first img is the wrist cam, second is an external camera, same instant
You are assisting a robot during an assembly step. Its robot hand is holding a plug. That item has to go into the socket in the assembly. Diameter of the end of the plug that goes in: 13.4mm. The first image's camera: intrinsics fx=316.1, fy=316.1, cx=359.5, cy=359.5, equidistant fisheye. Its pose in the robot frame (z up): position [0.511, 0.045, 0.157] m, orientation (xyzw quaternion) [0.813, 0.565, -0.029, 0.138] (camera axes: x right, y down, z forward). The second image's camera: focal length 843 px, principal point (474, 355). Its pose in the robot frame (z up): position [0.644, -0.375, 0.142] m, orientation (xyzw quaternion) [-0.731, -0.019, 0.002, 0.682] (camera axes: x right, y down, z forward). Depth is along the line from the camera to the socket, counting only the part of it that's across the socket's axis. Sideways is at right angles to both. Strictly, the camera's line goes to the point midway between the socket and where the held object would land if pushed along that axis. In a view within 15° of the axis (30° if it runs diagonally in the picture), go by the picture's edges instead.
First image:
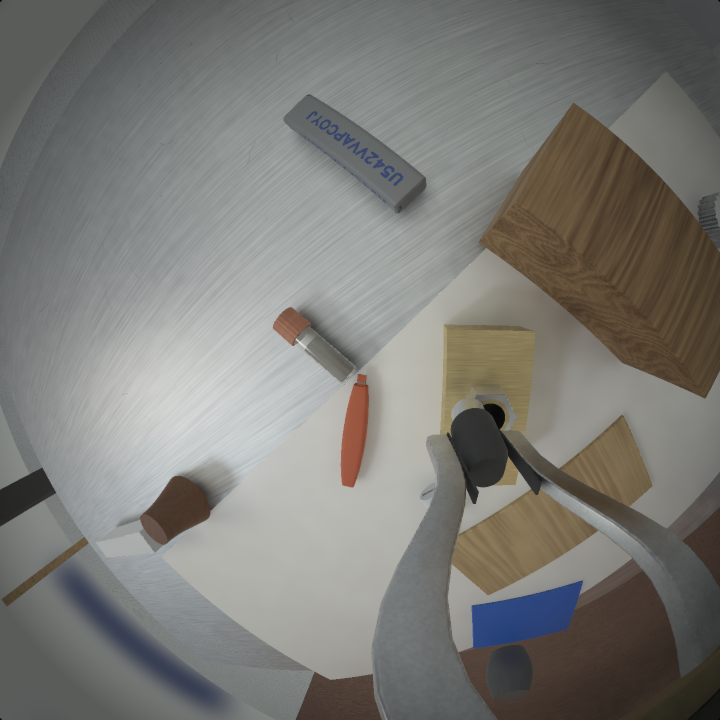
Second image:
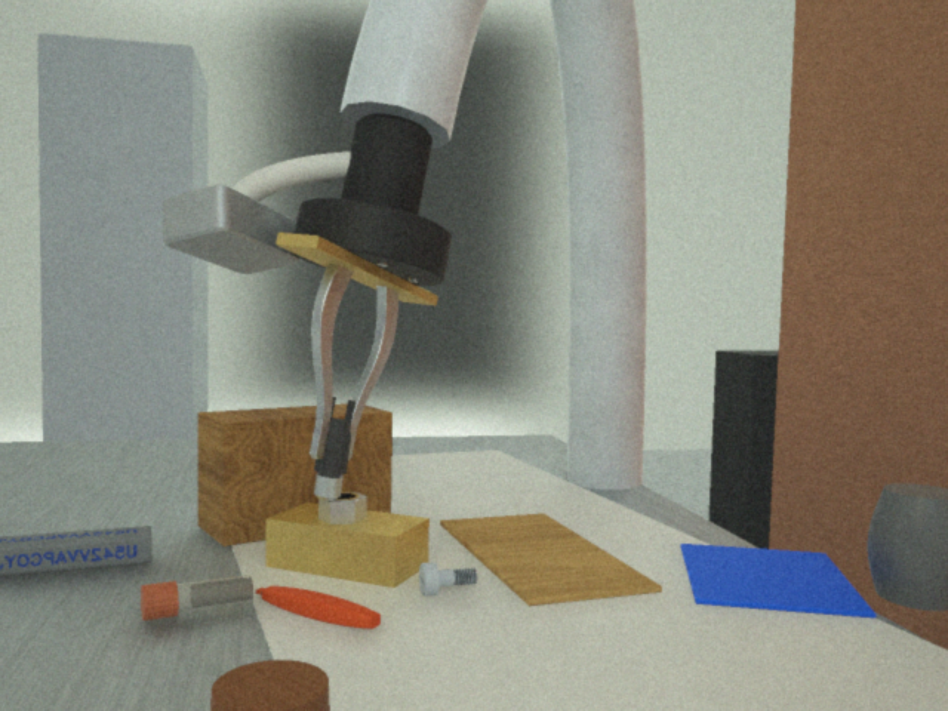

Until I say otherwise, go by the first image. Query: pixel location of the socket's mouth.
(489, 419)

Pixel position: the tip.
(467, 411)

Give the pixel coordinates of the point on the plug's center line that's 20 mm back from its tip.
(475, 437)

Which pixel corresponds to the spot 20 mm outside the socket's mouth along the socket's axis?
(499, 440)

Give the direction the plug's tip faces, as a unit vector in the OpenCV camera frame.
[0.16, -0.30, 0.94]

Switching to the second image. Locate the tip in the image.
(326, 498)

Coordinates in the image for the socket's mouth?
(342, 496)

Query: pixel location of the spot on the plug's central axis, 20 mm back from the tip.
(331, 459)

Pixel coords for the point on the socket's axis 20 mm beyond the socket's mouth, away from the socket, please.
(343, 458)

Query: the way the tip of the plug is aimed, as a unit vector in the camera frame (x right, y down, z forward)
[-0.14, 0.99, 0.07]

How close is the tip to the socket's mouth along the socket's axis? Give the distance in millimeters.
0.7 mm

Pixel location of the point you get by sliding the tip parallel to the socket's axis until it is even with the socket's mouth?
(326, 499)

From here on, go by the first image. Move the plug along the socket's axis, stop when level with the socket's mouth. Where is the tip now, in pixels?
(467, 410)

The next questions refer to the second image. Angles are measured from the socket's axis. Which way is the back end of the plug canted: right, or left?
It's canted right.

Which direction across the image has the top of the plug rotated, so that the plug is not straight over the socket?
Right

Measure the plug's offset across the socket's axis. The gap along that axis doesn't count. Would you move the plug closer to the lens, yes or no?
No

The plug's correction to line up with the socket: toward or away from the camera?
Away

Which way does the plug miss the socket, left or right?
left
